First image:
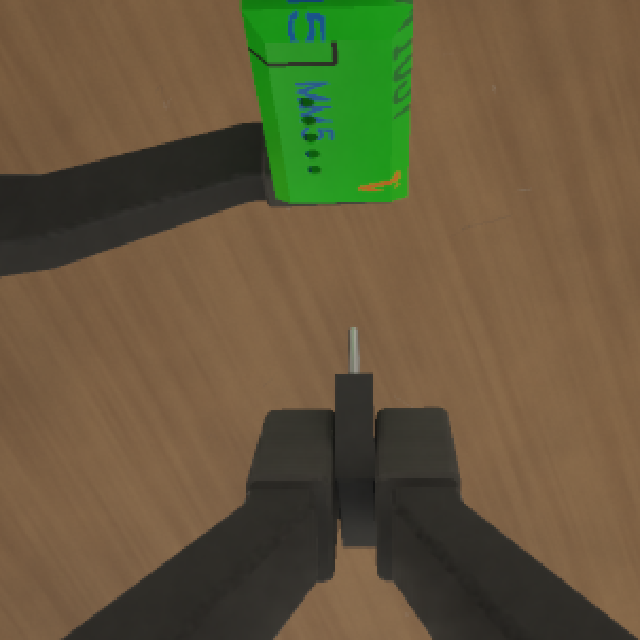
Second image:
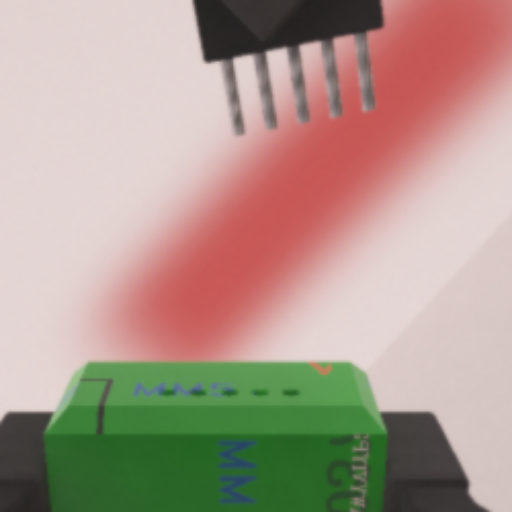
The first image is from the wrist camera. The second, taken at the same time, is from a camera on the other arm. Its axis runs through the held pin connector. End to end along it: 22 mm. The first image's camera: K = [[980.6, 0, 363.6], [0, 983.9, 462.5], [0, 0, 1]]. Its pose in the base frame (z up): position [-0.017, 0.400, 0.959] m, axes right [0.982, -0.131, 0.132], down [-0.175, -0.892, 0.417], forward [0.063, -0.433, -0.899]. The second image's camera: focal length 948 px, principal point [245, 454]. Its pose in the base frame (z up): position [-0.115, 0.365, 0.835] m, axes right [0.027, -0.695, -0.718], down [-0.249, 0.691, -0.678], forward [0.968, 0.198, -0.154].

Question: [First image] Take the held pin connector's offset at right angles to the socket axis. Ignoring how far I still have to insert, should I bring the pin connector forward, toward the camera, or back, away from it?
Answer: I should bring it forward.
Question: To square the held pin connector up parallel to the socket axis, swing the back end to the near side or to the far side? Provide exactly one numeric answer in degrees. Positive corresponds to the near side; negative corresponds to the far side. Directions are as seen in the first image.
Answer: -10
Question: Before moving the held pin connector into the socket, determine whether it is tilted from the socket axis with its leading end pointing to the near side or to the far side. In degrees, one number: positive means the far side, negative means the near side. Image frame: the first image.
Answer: +10
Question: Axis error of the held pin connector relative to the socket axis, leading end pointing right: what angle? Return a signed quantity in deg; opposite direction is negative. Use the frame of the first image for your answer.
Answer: 0
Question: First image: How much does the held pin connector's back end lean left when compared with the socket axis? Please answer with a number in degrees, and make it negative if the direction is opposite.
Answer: 0
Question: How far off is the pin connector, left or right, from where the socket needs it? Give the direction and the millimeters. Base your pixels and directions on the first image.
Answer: 5.9 mm right
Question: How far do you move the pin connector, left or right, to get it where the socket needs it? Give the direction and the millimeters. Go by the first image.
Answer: 5.9 mm left
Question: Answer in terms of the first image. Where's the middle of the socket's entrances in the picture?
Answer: [310, 138]
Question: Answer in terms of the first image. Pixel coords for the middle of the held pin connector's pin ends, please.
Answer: [354, 363]
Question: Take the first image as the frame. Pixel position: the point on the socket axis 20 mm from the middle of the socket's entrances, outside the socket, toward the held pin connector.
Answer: [308, 274]
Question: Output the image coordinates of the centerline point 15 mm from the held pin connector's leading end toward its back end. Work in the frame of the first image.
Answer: [356, 465]
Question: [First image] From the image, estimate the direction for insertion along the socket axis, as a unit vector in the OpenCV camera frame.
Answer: [-0.01, -0.95, 0.32]
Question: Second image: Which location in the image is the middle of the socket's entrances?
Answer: [229, 392]
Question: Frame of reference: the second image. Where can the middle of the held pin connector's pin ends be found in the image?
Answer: [304, 122]
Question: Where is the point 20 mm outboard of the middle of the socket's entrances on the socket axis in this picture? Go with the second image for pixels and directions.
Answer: [228, 213]
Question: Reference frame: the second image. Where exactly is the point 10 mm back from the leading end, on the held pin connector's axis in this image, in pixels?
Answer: [289, 20]
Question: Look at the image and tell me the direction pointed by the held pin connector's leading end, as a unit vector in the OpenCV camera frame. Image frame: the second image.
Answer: [0.18, 0.90, 0.40]
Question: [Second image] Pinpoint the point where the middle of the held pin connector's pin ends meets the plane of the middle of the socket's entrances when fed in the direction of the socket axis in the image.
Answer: [298, 375]
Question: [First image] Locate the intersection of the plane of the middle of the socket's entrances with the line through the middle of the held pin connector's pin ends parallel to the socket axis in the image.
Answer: [354, 174]
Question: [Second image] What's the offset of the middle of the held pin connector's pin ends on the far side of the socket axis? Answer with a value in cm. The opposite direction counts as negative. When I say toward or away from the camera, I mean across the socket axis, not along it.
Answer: +0.57
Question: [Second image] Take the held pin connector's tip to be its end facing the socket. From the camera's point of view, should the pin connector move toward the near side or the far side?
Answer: Toward the near side.
